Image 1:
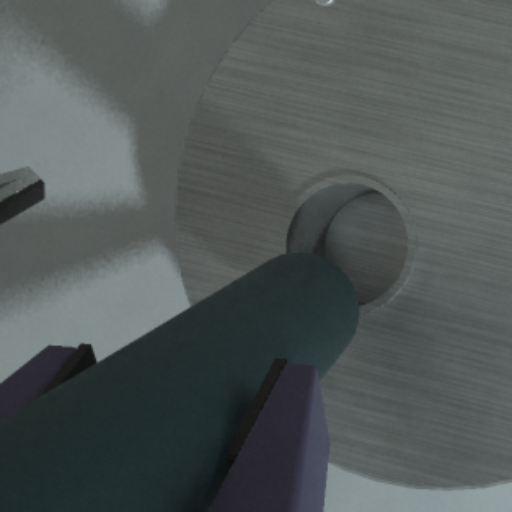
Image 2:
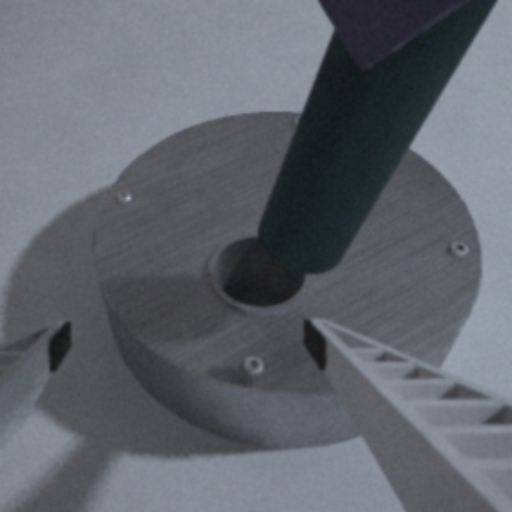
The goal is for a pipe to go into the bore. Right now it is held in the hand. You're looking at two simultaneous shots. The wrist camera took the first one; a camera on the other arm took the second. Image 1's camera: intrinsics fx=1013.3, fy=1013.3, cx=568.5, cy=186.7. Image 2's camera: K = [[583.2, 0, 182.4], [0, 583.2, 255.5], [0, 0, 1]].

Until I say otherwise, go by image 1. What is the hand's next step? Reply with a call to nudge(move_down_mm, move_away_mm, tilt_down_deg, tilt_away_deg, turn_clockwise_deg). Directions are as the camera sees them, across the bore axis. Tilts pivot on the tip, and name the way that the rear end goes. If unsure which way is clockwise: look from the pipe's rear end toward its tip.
nudge(-14.3, -1.0, -10, 7, 0)
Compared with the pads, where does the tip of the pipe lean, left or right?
Left
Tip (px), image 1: (299, 311)
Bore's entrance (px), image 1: (346, 245)
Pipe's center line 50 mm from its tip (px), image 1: (222, 379)
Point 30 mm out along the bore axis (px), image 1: (300, 240)
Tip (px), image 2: (301, 237)
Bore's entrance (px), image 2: (259, 270)
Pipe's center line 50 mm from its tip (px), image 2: (377, 83)
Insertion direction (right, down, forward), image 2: [0.06, 0.65, 0.76]
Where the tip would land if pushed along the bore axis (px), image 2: (292, 297)
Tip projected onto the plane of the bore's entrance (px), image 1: (340, 307)
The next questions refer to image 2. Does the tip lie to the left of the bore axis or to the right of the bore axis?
Right
